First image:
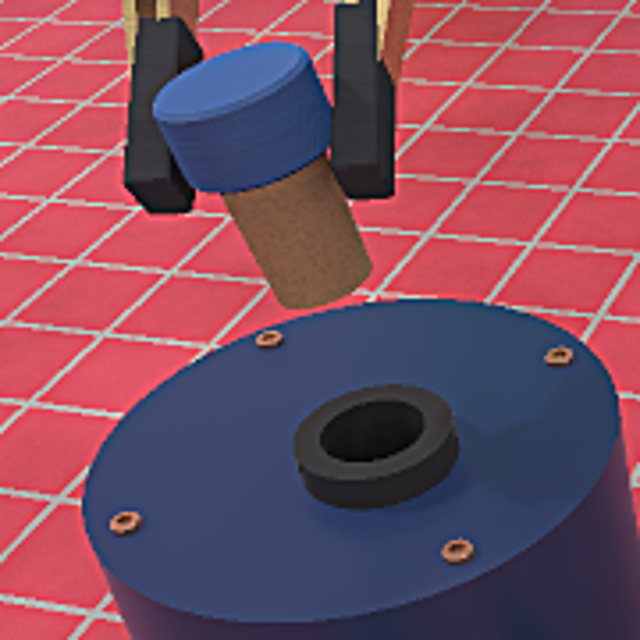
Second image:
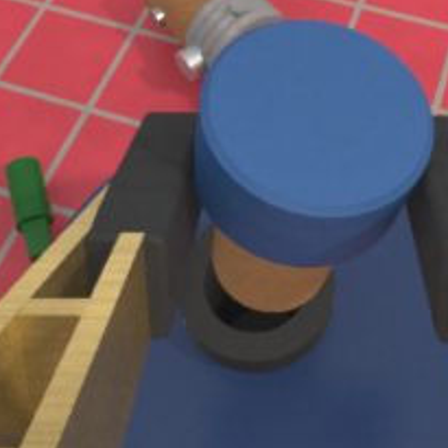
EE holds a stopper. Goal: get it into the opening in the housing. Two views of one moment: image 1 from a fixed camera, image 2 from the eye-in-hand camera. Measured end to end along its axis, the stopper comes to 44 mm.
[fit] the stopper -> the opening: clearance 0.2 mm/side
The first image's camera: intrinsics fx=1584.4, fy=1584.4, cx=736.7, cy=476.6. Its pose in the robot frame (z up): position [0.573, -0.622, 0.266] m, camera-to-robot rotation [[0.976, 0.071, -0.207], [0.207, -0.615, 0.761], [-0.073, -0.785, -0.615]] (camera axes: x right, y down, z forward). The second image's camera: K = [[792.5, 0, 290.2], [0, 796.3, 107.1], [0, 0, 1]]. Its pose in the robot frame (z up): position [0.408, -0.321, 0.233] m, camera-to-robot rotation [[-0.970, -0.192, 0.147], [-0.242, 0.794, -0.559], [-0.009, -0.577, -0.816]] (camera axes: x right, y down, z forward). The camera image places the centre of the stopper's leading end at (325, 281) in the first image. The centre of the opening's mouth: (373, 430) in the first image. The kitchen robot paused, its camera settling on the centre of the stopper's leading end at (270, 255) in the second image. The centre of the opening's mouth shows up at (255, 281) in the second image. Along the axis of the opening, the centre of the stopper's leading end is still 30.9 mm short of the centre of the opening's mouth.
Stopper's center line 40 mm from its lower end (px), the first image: (238, 98)
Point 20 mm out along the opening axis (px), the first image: (351, 349)
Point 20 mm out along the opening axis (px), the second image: (251, 238)
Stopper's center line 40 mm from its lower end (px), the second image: (313, 125)
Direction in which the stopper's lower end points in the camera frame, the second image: [-0.16, 0.57, 0.81]
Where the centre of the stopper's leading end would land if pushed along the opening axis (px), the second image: (275, 321)
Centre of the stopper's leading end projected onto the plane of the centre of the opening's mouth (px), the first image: (359, 408)
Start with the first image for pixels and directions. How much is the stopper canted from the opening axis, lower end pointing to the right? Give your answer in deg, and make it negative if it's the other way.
9
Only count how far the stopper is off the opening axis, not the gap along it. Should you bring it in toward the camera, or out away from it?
In toward the camera
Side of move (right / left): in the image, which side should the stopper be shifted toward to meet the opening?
Right
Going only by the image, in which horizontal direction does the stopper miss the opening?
Leftward
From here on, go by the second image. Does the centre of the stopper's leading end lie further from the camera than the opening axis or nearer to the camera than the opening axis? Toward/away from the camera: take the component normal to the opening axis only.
Nearer
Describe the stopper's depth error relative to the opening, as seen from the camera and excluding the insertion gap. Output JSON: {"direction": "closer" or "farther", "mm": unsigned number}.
{"direction": "closer", "mm": 8.8}
